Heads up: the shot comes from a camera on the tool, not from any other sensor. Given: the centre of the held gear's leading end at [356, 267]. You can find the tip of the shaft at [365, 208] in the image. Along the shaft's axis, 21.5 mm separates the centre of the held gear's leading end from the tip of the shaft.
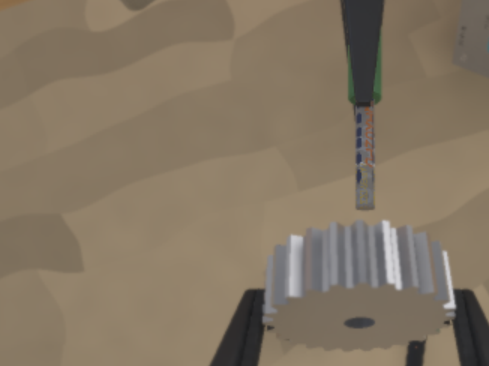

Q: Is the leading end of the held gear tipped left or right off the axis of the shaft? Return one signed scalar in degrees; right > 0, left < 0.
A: -3

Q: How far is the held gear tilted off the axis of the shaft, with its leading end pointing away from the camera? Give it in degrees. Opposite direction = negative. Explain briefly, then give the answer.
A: If it were straight, the held gear would be seen about 85° from end-on
It's seen about 63° from end-on
Its tail end leans 85 - 63 = 22° towards the camera, so its leading end points away from the camera
So: +22

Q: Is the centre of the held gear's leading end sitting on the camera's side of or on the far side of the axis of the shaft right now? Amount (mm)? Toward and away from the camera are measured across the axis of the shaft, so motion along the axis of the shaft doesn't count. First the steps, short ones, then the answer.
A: Leading end at [356, 267], shaft at [365, 208]
Gap along the axis ≈ 21.5 mm
Pushed straight on, it lands at [356, 166]
Its miss has a component of 40.9 px towards the camera
Scale that way ≈ 0.98 px/mm
Offset = 40.9 / 0.98 = 41.7 mm
So: 41.7 mm to the camera's side

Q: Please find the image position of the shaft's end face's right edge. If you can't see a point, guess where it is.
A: [375, 208]

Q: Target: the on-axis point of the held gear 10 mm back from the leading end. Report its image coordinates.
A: [359, 313]

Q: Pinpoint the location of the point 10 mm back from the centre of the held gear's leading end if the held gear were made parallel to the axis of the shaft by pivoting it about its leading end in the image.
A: [356, 317]

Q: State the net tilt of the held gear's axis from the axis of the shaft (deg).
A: 21
